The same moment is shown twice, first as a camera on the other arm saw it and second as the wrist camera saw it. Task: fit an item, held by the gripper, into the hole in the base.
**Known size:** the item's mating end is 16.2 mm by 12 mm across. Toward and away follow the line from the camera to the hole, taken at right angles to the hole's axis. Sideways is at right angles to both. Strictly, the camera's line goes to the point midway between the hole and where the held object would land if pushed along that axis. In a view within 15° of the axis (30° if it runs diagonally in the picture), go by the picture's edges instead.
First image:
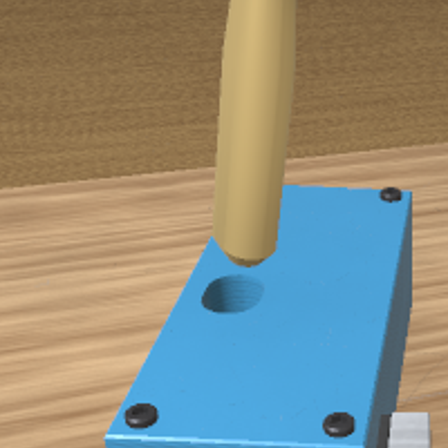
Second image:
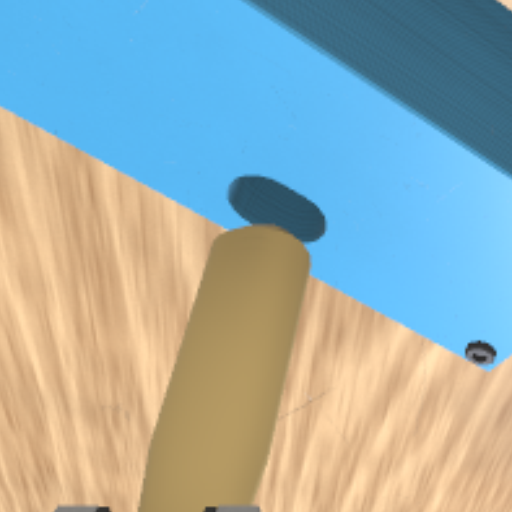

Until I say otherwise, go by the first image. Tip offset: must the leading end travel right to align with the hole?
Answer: No
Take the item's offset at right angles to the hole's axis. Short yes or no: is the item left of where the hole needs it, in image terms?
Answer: No
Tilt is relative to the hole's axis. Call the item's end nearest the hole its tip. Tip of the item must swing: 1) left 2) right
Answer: 2
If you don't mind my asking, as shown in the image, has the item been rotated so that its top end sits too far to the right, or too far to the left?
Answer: Its top end sits 9° too far to the right.
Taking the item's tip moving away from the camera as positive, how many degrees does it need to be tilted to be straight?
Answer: -4°
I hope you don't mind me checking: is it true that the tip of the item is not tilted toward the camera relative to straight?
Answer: Yes
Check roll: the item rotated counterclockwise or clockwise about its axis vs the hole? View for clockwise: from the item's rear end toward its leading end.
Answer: Counterclockwise
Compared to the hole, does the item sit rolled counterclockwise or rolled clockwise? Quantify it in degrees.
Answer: 40 degrees counterclockwise
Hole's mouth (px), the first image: (233, 293)
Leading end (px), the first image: (242, 255)
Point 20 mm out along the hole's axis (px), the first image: (223, 214)
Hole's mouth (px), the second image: (277, 210)
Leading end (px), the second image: (265, 241)
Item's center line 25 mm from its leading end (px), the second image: (237, 348)
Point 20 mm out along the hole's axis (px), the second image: (244, 298)
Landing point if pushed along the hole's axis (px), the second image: (281, 199)
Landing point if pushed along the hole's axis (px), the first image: (247, 292)
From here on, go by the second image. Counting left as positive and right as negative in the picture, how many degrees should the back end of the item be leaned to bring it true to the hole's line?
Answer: 4°
